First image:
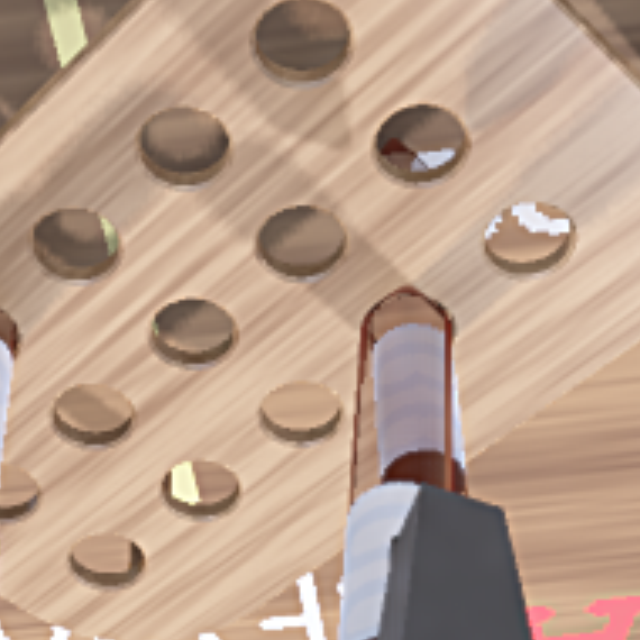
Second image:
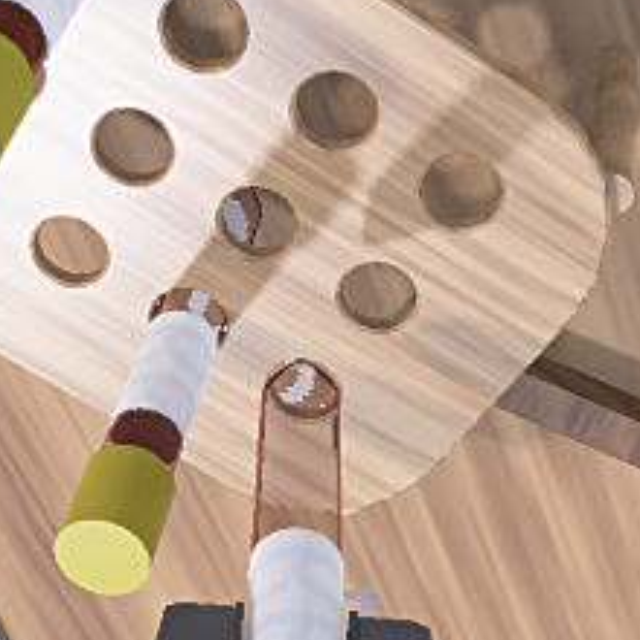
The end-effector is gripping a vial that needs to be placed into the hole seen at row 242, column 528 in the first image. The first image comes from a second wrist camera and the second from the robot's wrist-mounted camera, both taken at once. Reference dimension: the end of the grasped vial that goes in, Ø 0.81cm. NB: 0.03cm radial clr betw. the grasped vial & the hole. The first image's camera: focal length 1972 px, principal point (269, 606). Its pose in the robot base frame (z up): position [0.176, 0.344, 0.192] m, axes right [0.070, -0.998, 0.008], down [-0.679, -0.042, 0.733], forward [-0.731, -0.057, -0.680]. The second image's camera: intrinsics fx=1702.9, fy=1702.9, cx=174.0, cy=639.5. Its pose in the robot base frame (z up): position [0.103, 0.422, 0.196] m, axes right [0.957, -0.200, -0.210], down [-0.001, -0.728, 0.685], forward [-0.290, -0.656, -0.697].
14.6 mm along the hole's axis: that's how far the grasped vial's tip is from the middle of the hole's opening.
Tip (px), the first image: (407, 294)
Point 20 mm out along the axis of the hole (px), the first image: (549, 374)
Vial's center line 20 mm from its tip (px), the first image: (403, 409)
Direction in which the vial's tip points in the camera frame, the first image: [0.07, -0.61, 0.79]
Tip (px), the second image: (301, 366)
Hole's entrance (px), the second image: (303, 391)
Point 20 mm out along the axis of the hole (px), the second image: (274, 498)
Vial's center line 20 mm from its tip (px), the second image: (298, 465)
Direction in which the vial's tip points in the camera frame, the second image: [0.07, -0.61, 0.79]
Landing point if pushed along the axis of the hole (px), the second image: (321, 291)
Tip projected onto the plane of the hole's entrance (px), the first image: (398, 199)

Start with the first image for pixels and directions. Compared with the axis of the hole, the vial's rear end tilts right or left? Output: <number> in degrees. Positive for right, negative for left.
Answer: -2.8

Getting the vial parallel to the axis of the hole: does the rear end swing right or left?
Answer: Right

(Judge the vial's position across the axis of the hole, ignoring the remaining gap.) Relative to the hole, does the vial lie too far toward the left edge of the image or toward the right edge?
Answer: It lies too far toward the left edge.

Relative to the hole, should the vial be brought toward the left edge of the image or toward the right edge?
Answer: It should be brought toward the right edge.

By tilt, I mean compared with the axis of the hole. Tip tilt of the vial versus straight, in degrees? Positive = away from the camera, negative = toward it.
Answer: +10.2°

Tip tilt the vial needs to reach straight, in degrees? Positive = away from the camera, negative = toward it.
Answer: -10.2°

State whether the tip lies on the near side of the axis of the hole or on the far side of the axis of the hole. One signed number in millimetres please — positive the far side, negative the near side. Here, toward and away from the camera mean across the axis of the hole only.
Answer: -7.3

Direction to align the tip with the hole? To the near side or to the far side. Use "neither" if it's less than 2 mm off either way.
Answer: Far side

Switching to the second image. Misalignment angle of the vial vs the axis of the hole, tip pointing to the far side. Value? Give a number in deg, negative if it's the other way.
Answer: 8.2

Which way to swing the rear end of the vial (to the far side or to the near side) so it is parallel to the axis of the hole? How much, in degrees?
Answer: 8.2° to the far side
